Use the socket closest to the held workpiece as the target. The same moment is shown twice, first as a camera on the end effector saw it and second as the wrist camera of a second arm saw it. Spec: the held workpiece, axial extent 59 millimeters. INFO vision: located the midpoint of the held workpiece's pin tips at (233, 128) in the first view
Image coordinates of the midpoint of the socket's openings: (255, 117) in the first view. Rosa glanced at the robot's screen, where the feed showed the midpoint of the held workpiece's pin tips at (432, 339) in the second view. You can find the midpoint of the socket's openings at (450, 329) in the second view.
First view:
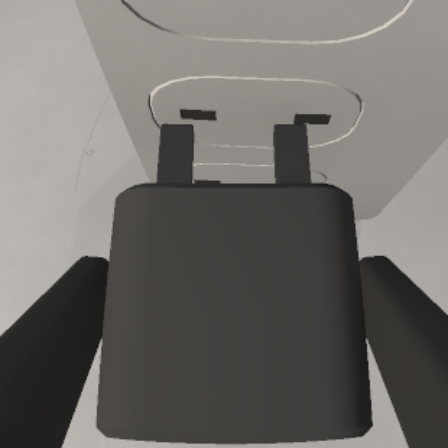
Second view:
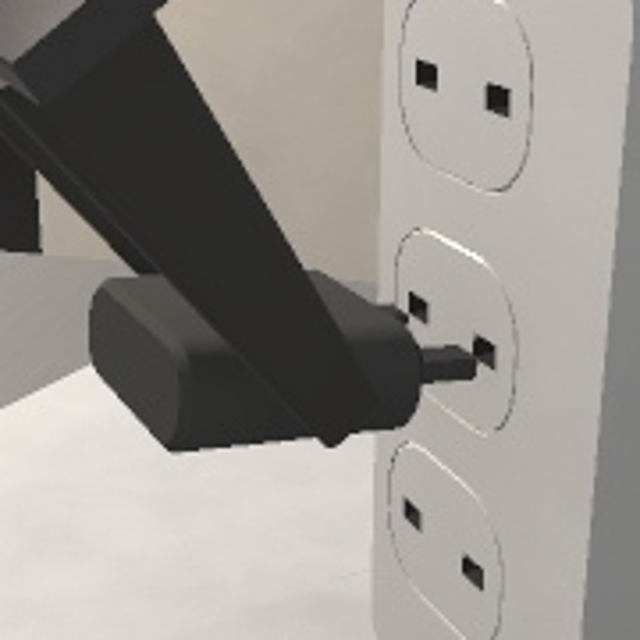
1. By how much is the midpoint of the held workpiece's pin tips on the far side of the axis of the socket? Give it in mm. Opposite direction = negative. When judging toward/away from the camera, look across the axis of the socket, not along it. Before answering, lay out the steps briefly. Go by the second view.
The second view: leading end at (432, 339), socket at (450, 329)
The first view: leading end at (233, 128), socket at (255, 117)
Let g be the gap along the axis, d the offset away from the second view's camera, and s the offset downward in the second view
s ≈ 1.2 mm
In the second view it looks 3.5 mm out along the axis: 0.87 g + 0.5 d = 3.5
In the first view it looks -4.2 mm across the axis (right is positive): -0.9 d + 0.43 s = -4.2
Solving: g = 1.0 mm, d = 5.2 mm
So: 5.2
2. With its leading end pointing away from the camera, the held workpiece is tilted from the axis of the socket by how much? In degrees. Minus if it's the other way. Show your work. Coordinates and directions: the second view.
If it were straight, the held workpiece would be seen about 61° from end-on
It's seen about 55° from end-on
Its back end leans 61 - 55 = 6° toward the camera, so its leading end points away from the camera
So: 6
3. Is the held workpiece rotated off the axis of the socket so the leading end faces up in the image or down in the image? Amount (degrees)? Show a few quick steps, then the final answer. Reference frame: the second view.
Leading end at (432, 339)
50 mm back along its center line: (182, 357)
If it were straight, that would be at (175, 389)
The difference has a component of 30.0 px up in the image
At about 6.04 px/mm, that's 30.0 / 6.04 = 5.0 mm
Its back end leans asin(5.0 / 50) = 6° that way, so its leading end points down in the image
So: Down, 6°
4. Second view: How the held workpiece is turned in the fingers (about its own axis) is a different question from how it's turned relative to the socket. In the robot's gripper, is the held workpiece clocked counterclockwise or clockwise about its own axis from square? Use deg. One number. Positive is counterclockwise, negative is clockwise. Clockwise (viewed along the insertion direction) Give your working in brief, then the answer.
Across its leading end, its midline runs from (431, 349) to (434, 329)
Square in the fingers, that would run from (431, 349) to (434, 329)
So it's rolled about 0°
So: 0
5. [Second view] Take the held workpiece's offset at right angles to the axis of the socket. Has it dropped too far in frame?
Yes
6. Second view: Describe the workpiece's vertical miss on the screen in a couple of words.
Too far down
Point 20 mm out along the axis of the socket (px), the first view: (251, 218)
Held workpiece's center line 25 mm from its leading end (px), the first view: (234, 248)
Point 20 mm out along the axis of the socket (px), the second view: (351, 348)
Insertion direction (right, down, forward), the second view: [0.92, -0.14, 0.37]
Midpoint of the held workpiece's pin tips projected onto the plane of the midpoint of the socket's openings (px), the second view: (437, 338)
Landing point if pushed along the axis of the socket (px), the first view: (233, 123)
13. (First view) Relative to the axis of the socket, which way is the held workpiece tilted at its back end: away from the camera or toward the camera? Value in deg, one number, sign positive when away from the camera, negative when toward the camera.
-8
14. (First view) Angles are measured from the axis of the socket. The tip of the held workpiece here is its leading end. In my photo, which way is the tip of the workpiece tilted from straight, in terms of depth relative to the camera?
Away from the camera
